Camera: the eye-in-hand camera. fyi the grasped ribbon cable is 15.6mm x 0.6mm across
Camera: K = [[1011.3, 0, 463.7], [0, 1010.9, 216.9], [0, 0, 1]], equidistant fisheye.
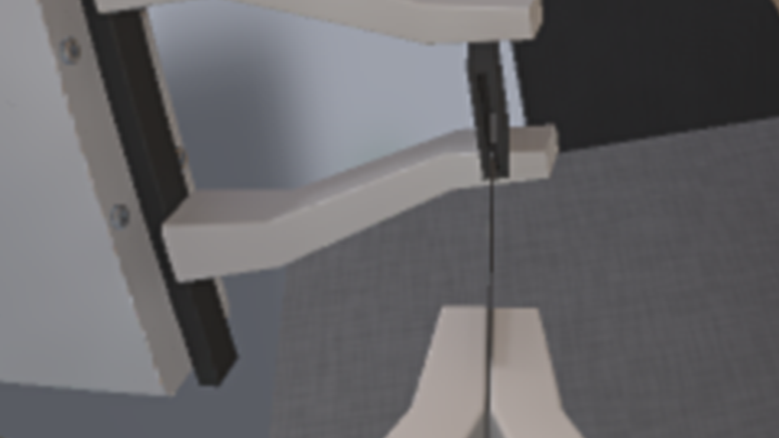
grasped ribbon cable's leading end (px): (492, 159)
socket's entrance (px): (488, 123)
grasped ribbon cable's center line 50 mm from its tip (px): (488, 367)
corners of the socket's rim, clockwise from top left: (477, 74), (485, 73), (499, 170), (491, 171)
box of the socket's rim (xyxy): [477, 73, 499, 171]
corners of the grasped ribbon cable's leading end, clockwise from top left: (491, 113), (495, 113), (493, 203), (489, 203)
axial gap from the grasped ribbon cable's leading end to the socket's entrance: 4.9 mm
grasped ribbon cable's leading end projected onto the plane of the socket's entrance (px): (492, 146)
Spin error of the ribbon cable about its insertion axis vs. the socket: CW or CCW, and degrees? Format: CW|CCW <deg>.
CW 9
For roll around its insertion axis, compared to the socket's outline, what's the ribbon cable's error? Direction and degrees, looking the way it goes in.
Clockwise 9°
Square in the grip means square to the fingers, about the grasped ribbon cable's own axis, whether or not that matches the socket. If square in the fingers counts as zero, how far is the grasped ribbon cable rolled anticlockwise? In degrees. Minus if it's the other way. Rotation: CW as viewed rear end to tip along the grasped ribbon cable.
0
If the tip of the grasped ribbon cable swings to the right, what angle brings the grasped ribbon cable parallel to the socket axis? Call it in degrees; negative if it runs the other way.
0
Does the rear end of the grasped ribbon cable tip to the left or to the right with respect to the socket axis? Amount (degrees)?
0 degrees
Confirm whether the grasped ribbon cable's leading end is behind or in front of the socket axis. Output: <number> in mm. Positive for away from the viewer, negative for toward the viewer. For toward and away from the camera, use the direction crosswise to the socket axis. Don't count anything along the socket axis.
3.9
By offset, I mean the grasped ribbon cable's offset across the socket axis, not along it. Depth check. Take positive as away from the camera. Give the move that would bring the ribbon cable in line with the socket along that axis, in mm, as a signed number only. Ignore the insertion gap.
-3.9
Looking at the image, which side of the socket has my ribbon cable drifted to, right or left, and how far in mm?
Right, 0.8 mm
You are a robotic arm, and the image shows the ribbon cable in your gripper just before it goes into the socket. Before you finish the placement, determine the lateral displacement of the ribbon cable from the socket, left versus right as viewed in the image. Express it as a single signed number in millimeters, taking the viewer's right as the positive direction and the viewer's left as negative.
+0.8 mm
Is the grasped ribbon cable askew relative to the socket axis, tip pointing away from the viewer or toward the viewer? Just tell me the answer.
toward
